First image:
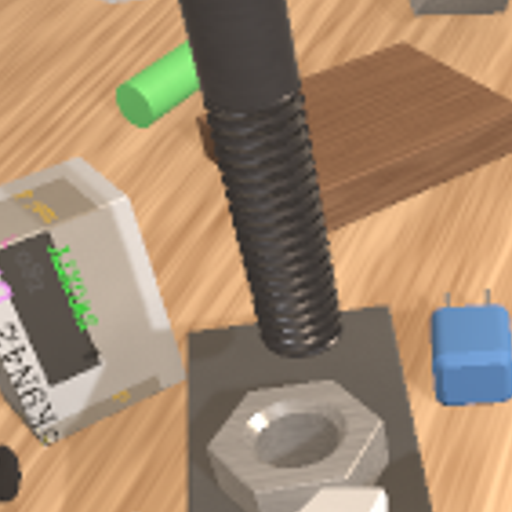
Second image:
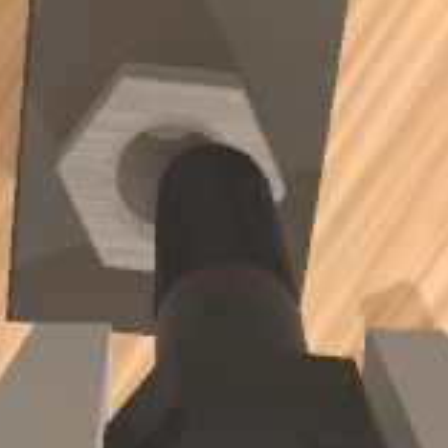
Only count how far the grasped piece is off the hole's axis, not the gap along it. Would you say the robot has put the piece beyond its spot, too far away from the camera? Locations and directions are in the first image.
Yes

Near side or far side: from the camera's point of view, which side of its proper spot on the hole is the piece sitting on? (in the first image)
Far side

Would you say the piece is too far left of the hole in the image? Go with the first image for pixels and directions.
No

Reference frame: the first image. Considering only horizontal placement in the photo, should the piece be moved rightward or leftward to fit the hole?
It should be moved leftward.

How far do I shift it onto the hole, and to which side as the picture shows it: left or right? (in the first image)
5.6 mm to the left
